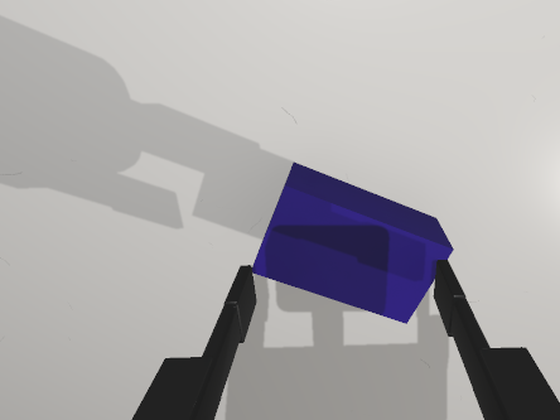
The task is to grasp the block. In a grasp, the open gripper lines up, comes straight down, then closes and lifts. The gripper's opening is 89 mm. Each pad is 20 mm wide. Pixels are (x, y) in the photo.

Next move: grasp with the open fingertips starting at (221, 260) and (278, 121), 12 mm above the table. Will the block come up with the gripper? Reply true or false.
false
